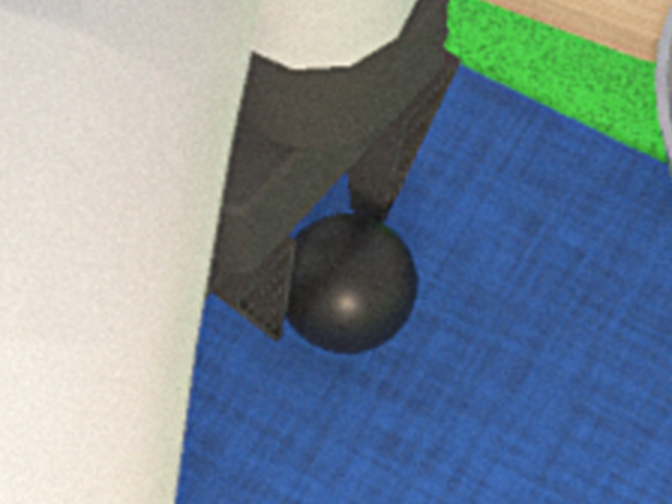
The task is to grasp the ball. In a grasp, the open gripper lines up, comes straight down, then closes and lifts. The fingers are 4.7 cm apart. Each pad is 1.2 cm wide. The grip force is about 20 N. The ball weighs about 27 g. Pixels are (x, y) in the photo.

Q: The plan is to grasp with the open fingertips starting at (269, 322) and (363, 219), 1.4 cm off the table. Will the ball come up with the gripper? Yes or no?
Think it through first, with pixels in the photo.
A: Way in: clear.
The fingers overlap it by 2.9 cm from their tips.
Width at the pads: 4.1 cm
Once gripped, the pads press on it about 20° from head-on.
Weight: about 27 g
Center of mass: (347, 283), 1.3 cm horizontally from the middle of where it's gripped
The pads can hold that.
Answer: Yes
